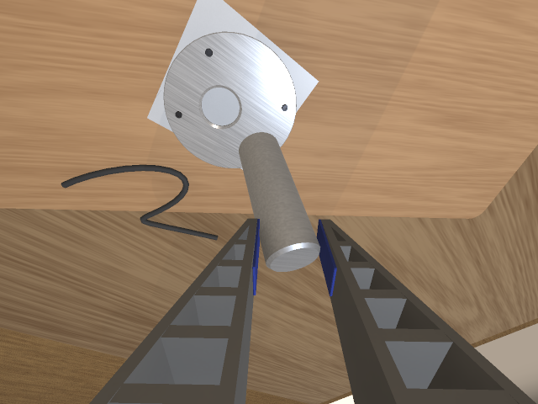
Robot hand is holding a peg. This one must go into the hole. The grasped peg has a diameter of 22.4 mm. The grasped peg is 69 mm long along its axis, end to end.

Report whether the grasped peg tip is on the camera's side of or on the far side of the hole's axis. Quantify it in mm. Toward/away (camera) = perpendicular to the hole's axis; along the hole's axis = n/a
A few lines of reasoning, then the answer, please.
Tip at [258, 147], hole at [220, 108]
Gap along the axis ≈ 31.1 mm
Pushed straight in, it lands at [254, 128]
Its miss has a component of 20.4 px away from the camera
Scale that way ≈ 1.59 px/mm
Offset = 20.4 / 1.59 = 12.8 mm
=> 12.8 mm to the far side

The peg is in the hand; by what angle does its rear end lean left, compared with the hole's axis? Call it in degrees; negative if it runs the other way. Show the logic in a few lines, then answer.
Tip at [258, 147]
50 mm back along its center line: [282, 221]
If it were straight, that would be at [268, 200]
The difference has a component of 15.2 px right
At about 2.4 px/mm, that's 15.2 / 2.4 = 6.3 mm
Its rear end leans asin(6.3 / 50) = 7° that way, so its tip points left
=> -7

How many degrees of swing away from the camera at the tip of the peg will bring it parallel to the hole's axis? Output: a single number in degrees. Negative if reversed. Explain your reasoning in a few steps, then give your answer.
Tip at [258, 147]
50 mm back along its center line: [282, 221]
If it were straight, that would be at [268, 200]
The difference has a component of 24.9 px away from the camera
At about 1.9 px/mm, that's 24.9 / 1.9 = 13.1 mm
Its rear end leans asin(13.1 / 50) = 15° that way, so its tip points towards the camera
=> 15
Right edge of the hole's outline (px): [239, 108]
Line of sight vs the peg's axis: 41°
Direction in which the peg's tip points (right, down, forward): [-0.23, -0.77, 0.60]
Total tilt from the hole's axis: 17°
